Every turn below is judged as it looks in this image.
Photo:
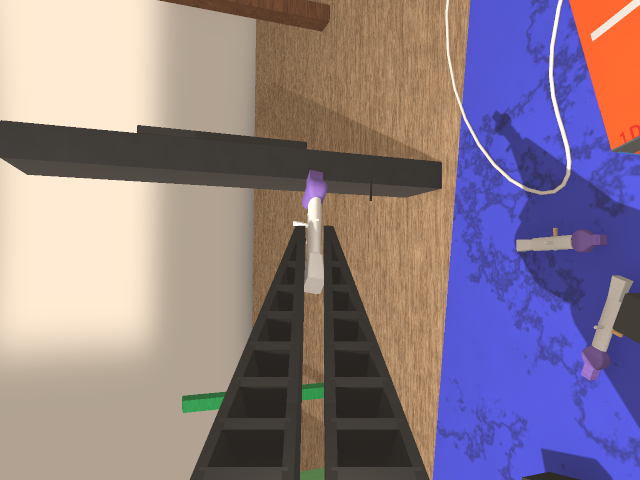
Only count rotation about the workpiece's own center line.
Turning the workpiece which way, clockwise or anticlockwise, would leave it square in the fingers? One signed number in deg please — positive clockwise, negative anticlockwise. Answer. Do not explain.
-15
